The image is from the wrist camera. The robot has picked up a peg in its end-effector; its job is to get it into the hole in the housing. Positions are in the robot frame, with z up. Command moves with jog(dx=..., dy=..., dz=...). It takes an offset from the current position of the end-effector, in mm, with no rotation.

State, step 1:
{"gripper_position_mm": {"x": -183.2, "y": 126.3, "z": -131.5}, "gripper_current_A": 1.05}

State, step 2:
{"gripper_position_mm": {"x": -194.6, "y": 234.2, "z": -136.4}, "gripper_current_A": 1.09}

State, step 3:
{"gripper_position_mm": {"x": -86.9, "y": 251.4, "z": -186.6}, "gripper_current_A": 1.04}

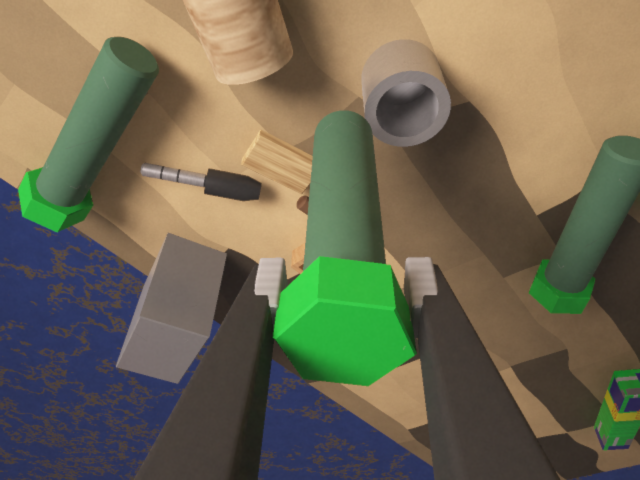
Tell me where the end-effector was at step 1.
{"x": -183.2, "y": 126.3, "z": -131.5}
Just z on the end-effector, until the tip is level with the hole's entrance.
jog(dx=0.0, dy=0.0, dz=-9.7)
